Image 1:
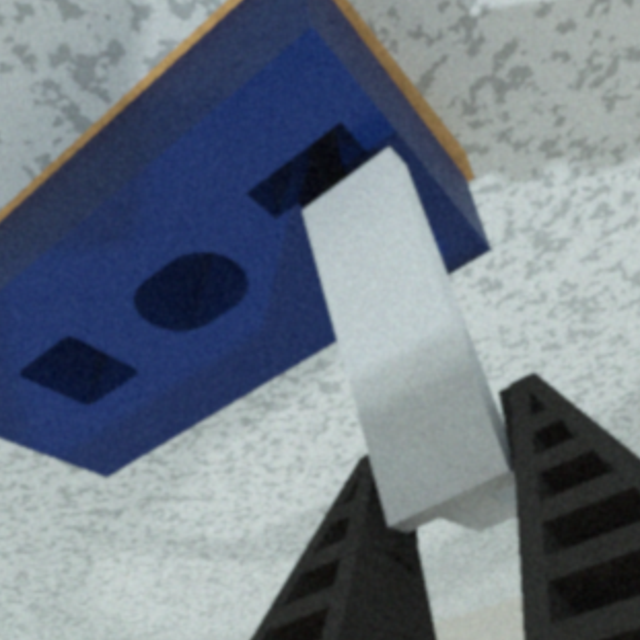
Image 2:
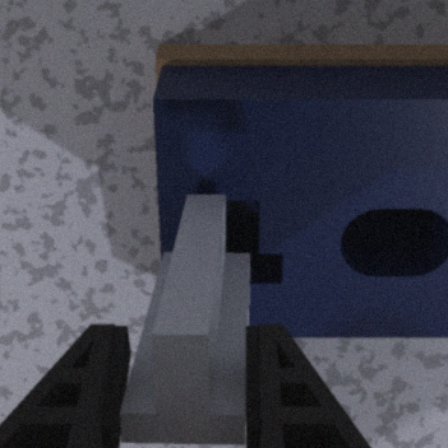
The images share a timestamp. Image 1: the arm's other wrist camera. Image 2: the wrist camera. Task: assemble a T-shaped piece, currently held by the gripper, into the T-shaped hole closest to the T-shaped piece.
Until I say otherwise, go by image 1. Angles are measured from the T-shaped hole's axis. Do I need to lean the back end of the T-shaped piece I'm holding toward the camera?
Yes.

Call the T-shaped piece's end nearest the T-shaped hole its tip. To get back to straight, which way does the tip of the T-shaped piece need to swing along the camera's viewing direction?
Away from the camera

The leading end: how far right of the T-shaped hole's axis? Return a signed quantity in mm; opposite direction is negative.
6

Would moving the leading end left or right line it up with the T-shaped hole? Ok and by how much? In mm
left, 6 mm

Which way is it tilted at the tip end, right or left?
left

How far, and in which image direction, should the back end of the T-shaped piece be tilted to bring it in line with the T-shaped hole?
4° to the left

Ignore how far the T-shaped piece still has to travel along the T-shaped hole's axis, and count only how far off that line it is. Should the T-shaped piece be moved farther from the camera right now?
No

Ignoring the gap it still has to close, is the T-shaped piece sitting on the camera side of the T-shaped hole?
No
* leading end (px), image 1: (374, 208)
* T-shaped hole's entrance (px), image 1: (329, 196)
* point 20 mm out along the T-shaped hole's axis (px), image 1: (347, 289)
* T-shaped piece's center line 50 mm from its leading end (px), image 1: (472, 499)
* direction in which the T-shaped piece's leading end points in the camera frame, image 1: [-0.24, -0.86, 0.45]
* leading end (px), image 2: (206, 235)
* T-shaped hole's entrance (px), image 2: (235, 243)
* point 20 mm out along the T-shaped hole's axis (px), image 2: (235, 301)
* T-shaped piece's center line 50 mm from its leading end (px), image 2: (183, 383)
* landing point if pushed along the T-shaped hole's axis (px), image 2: (207, 226)
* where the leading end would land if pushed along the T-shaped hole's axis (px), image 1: (370, 192)
